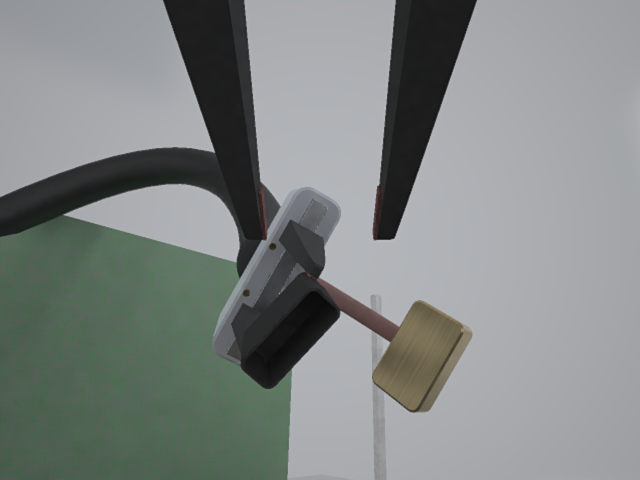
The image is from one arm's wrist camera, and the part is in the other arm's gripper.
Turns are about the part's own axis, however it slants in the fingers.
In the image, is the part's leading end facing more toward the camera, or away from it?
toward

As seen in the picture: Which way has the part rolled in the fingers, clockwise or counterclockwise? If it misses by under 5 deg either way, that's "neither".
clockwise
